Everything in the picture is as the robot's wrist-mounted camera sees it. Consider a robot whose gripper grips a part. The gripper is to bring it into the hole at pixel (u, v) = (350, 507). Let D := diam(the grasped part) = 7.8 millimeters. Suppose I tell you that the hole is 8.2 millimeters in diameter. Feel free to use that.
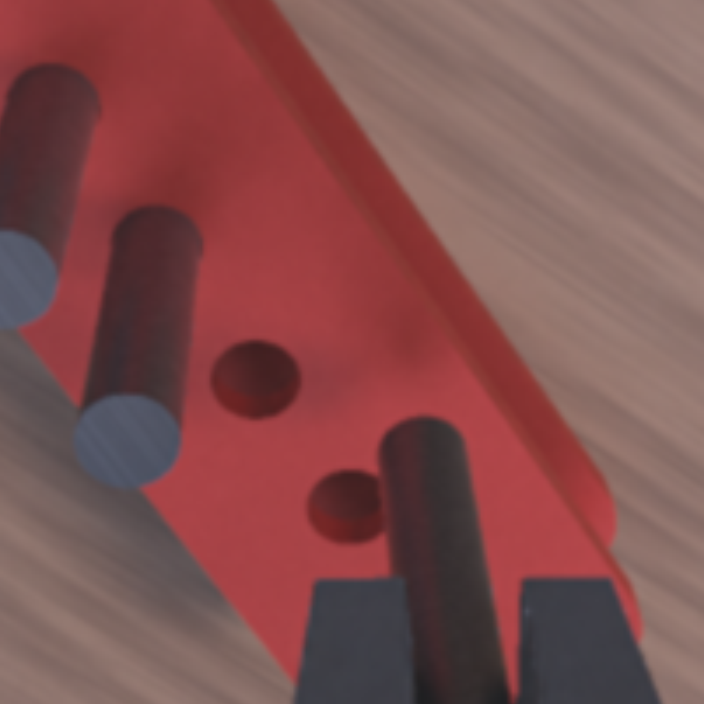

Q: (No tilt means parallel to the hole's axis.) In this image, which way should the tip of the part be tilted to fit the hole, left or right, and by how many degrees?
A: Right, 2 degrees

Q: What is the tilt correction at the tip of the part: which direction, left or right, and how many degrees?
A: Right, 2°

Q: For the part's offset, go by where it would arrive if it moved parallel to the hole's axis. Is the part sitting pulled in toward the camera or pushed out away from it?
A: Pulled in toward the camera, 11.0 mm.

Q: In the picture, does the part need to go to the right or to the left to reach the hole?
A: It needs to go to the left.

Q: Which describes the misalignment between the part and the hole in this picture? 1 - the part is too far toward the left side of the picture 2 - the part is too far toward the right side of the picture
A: 2

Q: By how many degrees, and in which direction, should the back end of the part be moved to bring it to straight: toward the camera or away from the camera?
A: 3°, toward the camera

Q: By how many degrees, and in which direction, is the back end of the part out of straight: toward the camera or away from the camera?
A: 3°, away from the camera

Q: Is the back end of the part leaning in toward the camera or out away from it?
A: away
